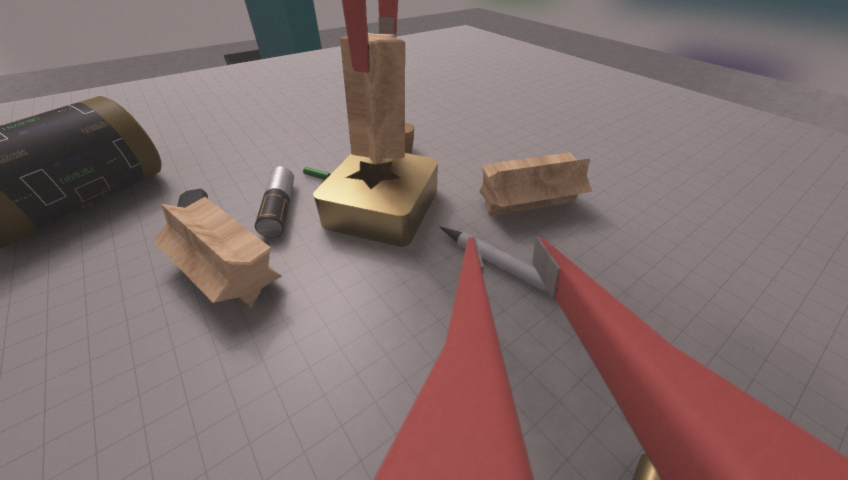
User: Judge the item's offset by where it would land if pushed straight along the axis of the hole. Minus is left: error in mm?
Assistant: 5.2 mm
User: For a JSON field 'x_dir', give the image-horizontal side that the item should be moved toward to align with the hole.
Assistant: left
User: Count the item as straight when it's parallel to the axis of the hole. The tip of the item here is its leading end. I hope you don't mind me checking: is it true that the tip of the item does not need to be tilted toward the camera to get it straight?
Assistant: Yes
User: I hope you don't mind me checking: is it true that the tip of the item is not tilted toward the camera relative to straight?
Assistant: No
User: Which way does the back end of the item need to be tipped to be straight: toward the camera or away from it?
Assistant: The back end needs to be tipped toward the camera.
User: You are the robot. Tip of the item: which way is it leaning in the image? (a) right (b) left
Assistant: b
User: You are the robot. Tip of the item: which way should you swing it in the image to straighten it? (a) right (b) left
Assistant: a
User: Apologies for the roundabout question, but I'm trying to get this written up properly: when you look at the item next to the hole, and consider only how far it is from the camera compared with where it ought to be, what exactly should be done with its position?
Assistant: Move it closer to the camera
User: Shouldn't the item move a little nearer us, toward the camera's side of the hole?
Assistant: Yes
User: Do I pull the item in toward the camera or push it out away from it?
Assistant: Pull it in toward the camera, 13.0 mm.
